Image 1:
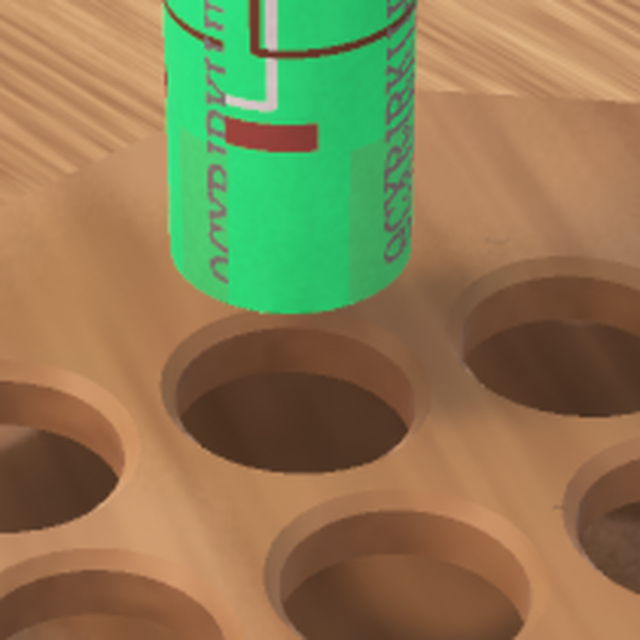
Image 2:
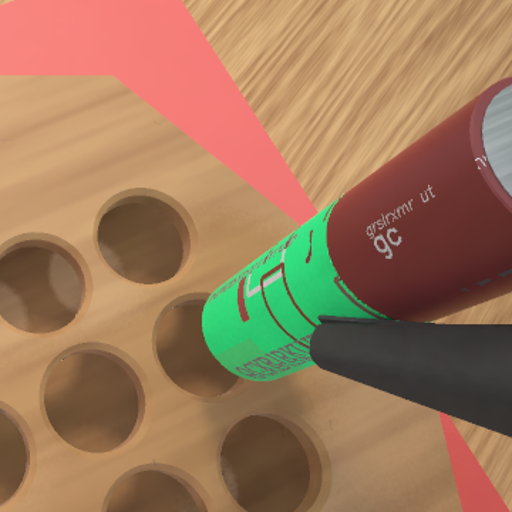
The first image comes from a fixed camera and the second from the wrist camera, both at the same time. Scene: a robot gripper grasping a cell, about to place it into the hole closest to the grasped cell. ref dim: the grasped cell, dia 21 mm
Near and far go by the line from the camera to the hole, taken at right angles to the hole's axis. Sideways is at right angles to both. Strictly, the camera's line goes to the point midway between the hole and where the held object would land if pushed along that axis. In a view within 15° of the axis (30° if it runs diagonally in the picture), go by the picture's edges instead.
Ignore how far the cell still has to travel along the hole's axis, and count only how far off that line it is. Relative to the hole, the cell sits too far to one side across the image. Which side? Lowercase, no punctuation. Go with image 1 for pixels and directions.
left

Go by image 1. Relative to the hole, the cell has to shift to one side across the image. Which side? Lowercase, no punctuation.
right

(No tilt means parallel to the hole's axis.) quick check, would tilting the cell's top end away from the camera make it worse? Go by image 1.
yes

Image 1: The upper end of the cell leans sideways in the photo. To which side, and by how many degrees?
Left, 3°

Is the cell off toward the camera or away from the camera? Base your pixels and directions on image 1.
away from the camera
